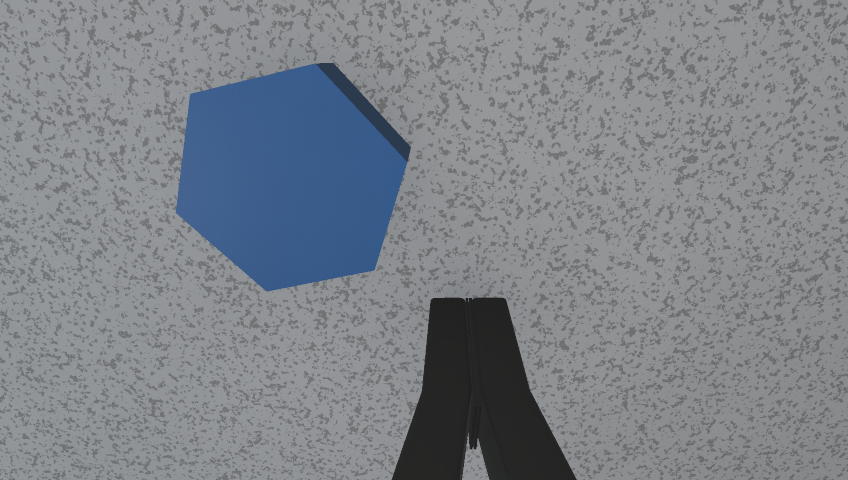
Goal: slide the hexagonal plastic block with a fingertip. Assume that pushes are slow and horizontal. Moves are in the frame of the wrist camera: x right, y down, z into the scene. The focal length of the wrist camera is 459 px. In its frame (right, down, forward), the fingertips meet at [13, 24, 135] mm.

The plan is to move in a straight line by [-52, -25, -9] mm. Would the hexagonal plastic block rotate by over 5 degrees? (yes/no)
yes
